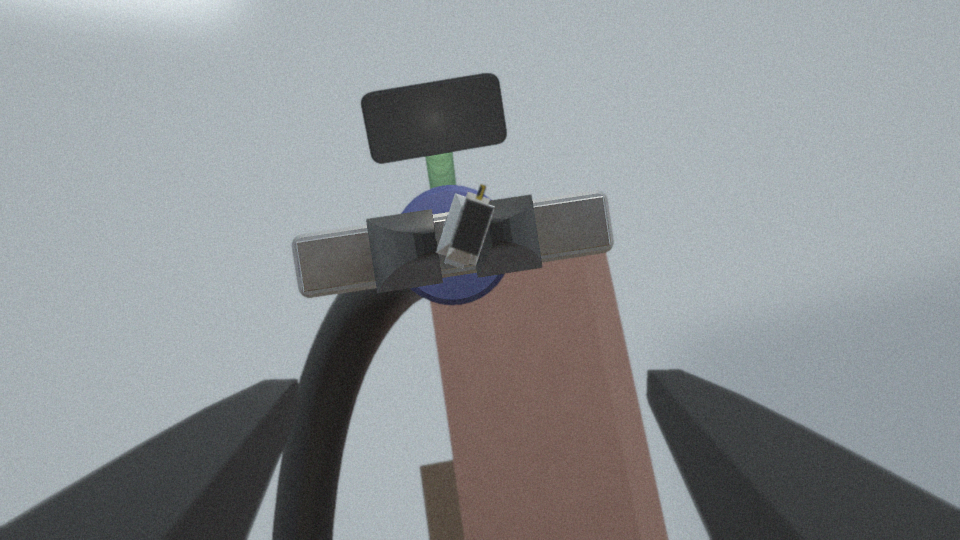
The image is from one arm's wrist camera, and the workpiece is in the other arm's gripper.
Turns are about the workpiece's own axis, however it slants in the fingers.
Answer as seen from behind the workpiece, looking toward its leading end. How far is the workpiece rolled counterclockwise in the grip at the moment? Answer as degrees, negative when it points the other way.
26.7

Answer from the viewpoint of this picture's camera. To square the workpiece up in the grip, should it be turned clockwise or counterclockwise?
counterclockwise
